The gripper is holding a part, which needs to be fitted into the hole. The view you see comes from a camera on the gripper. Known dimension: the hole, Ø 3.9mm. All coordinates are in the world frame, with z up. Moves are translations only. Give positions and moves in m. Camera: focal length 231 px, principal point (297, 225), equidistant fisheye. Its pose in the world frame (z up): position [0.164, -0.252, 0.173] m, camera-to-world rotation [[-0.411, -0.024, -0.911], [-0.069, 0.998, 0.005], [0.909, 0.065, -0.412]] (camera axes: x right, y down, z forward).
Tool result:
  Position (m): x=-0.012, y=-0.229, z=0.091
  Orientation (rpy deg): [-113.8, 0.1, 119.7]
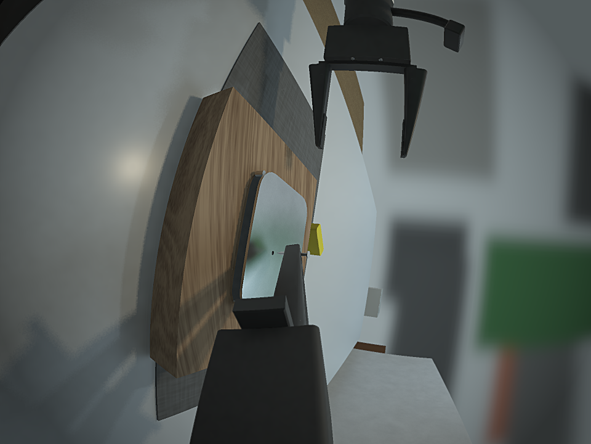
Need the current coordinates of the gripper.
x=-0.012, y=-0.229, z=0.091
